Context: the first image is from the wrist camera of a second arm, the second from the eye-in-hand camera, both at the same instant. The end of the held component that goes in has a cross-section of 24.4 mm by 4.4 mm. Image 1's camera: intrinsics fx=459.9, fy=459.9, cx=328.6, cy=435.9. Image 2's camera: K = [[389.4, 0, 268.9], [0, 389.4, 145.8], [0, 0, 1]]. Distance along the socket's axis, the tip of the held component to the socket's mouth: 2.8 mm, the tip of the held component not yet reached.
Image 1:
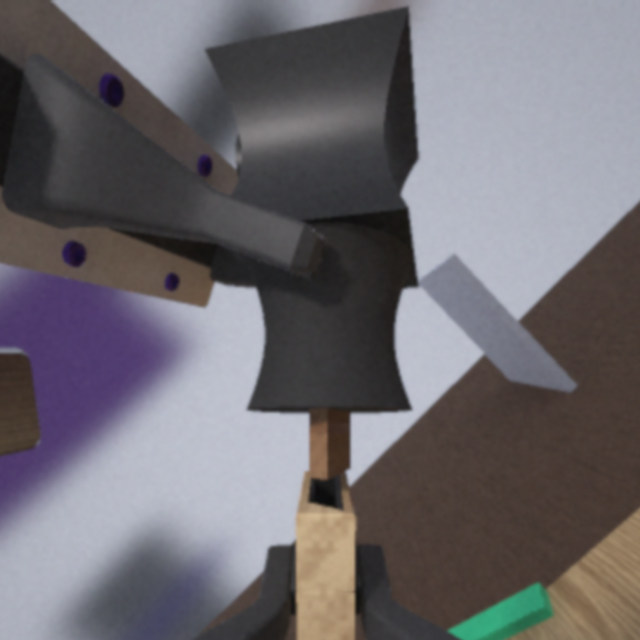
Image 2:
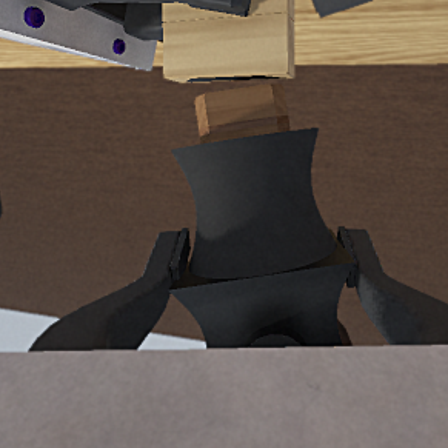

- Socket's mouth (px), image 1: (325, 488)
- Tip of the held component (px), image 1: (330, 473)
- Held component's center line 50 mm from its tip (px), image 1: (330, 234)
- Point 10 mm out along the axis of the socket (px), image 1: (325, 441)
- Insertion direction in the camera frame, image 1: [0.00, 0.99, 0.16]
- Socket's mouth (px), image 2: (230, 78)
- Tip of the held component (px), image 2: (238, 89)
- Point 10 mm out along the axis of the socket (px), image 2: (230, 116)
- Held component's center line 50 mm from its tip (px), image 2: (266, 276)
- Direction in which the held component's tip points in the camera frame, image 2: [-0.15, -0.99, 0.00]
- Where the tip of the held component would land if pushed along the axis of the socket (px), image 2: (237, 78)
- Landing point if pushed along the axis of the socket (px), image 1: (330, 486)
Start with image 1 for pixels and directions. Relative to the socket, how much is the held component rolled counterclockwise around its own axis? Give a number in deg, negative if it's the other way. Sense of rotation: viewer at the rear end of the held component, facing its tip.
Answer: -14
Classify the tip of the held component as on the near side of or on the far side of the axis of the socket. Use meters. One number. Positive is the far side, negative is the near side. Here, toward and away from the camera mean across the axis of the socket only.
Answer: 0.0018
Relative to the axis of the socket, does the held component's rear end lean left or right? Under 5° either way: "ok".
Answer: ok
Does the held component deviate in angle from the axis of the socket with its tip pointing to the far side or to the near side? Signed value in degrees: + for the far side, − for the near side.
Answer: -8
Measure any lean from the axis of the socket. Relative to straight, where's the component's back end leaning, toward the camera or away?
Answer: It's leaning away from the camera.
